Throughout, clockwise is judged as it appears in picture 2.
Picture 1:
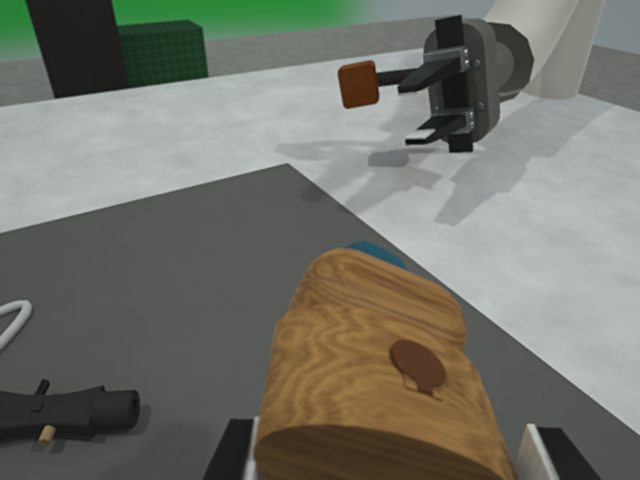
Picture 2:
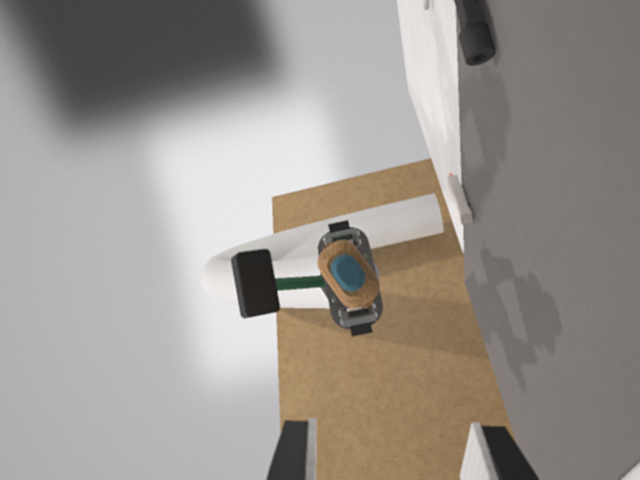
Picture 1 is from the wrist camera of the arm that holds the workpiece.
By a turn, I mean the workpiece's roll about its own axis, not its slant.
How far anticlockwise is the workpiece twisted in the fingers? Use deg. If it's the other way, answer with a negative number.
23.5

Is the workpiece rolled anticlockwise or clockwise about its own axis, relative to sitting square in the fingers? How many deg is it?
Anticlockwise, 23.5°

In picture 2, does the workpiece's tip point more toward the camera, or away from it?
Toward
